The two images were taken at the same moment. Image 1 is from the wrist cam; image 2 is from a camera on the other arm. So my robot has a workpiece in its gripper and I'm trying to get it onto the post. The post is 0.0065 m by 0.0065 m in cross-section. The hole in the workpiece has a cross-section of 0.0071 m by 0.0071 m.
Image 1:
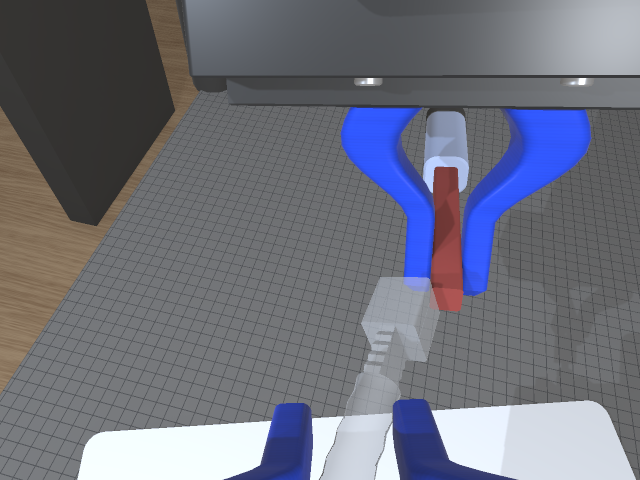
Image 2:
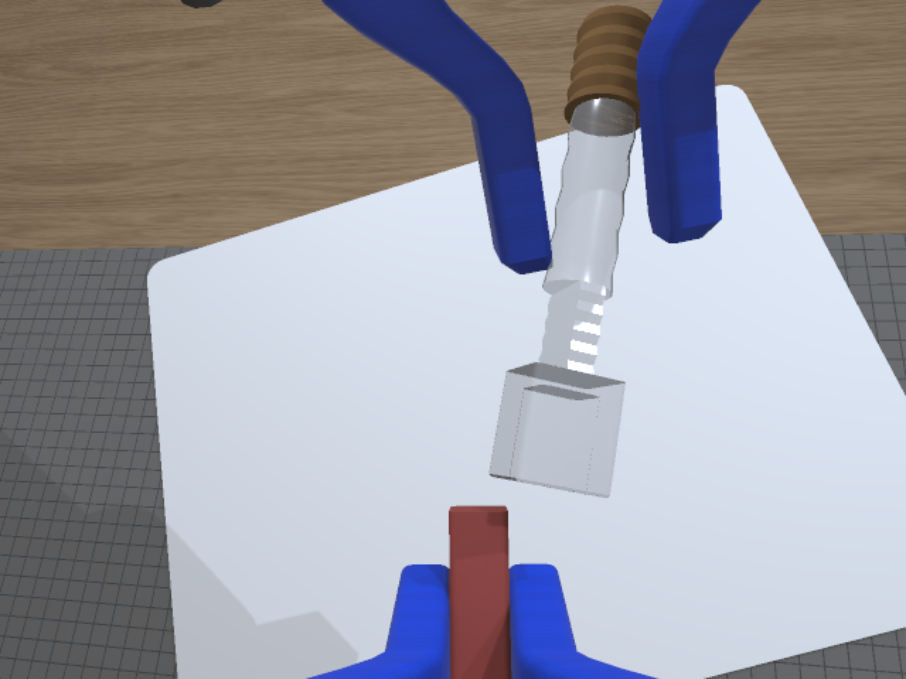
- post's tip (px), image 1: [446, 299]
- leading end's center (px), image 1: [410, 294]
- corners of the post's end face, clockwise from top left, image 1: [431, 287], [463, 289], [460, 311], [429, 308]
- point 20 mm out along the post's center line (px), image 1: [446, 379]
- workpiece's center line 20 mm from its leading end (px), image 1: [382, 375]
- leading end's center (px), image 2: [546, 486]
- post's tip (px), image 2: [478, 508]
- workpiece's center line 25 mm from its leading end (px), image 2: [580, 270]
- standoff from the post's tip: 2.6 mm
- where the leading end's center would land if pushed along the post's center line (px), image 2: [546, 511]
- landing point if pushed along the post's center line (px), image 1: [410, 285]
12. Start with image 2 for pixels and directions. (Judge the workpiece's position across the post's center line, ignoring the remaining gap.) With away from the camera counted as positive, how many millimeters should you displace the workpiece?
2.8 mm
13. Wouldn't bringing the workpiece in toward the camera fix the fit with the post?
No
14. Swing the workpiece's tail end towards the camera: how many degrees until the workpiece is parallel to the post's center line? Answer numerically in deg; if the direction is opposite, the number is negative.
+4
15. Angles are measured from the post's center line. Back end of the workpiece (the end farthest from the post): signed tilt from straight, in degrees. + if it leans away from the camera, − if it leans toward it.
4°
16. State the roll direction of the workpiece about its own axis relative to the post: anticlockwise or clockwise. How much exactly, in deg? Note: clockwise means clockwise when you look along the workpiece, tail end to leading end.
16° anticlockwise
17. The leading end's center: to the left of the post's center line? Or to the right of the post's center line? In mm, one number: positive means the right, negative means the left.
+7.6
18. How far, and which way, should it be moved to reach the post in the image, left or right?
7.6 mm left
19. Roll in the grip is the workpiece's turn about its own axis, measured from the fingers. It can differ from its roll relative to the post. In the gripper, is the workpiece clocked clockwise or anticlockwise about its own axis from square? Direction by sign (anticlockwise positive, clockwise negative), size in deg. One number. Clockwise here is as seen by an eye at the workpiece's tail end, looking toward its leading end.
+17
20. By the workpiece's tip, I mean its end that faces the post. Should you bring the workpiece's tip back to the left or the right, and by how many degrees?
The right, 11°
